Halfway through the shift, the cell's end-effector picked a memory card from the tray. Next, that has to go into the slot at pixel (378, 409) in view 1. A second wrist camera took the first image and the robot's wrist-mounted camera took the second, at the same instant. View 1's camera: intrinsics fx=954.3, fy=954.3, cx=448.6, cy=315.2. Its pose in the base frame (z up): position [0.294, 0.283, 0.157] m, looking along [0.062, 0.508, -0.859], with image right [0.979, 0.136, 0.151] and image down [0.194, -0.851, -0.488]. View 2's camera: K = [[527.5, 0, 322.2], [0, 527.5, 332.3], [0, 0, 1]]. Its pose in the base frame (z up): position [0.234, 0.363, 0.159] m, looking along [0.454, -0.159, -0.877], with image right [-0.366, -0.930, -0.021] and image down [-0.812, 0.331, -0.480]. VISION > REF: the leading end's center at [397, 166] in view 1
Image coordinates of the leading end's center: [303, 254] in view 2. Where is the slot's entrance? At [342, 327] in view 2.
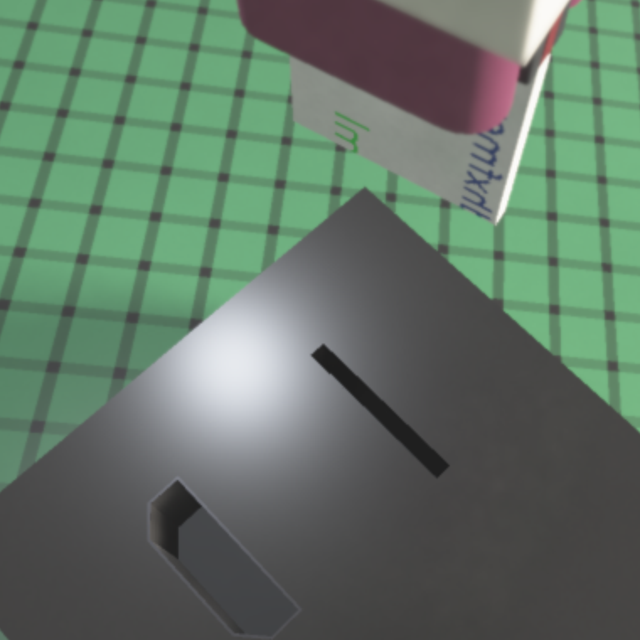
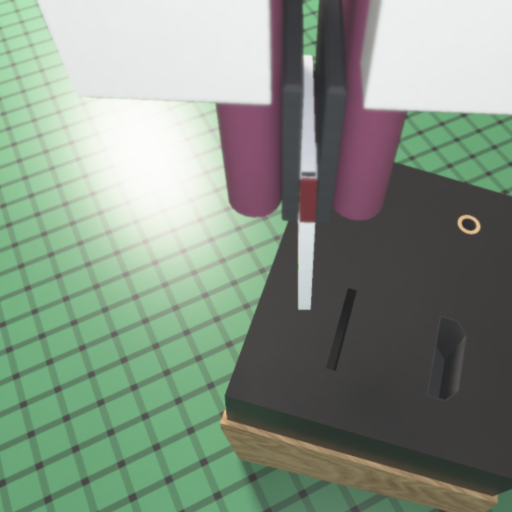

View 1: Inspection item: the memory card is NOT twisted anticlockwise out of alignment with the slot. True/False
False
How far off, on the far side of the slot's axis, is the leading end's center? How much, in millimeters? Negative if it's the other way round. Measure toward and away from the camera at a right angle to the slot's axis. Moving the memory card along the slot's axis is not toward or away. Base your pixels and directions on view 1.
14
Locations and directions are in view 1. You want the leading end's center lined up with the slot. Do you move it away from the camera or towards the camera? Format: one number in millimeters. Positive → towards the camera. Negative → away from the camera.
14
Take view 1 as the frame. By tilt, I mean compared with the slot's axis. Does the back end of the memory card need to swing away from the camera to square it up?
No
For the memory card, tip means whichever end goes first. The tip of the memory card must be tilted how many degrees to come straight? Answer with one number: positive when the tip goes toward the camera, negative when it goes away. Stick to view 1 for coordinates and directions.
-3.3°
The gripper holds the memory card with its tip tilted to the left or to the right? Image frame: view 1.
The tip is tilted to the left.
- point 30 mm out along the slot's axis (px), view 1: [370, 324]
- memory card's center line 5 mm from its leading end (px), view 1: [400, 137]
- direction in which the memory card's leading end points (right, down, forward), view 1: [-0.11, 0.44, 0.89]
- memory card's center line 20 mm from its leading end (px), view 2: [305, 177]
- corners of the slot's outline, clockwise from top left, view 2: [347, 287], [357, 290], [335, 370], [326, 367]
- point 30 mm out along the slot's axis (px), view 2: [366, 262]
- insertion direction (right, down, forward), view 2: [-0.13, 0.44, 0.89]
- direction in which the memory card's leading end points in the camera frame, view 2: [-0.05, 0.47, 0.88]
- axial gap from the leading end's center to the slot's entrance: 38 mm
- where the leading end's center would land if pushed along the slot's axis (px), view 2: [288, 341]
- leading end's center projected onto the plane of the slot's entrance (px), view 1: [400, 311]
